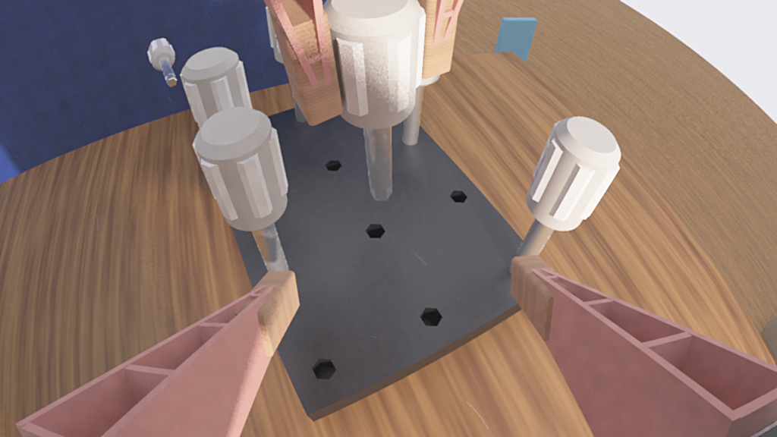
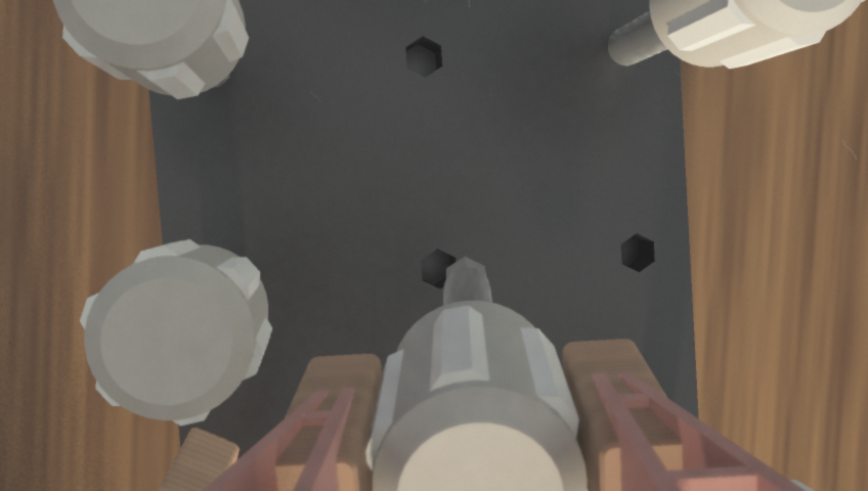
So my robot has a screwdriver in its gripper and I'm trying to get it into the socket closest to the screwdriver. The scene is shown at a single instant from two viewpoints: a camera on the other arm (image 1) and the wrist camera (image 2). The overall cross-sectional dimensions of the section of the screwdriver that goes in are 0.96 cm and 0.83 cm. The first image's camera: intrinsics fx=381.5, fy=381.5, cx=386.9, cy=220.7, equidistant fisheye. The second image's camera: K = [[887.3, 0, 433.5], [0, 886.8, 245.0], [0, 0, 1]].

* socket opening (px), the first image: (375, 231)
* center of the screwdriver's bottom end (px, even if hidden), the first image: (381, 192)
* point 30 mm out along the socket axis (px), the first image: (376, 190)
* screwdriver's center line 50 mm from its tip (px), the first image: (376, 119)
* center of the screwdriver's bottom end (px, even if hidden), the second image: (466, 277)
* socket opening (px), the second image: (438, 268)
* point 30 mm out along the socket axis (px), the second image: (457, 279)
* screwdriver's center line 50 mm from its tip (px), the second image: (471, 355)
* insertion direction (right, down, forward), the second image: [-0.12, -0.05, 0.99]
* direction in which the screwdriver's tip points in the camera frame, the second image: [0.02, -0.22, 0.97]
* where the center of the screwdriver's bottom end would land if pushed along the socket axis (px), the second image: (448, 267)
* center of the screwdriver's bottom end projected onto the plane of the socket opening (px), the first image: (379, 229)
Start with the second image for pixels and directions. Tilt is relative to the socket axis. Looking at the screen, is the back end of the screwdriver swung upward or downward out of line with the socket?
downward
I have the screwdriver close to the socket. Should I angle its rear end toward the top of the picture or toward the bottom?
Top
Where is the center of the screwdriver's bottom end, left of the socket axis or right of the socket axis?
right
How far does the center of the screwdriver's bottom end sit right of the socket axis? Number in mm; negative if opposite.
2
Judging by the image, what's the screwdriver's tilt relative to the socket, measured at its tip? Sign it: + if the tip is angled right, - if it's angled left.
8.2°
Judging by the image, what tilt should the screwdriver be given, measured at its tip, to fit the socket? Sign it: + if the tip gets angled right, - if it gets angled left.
-8.2°
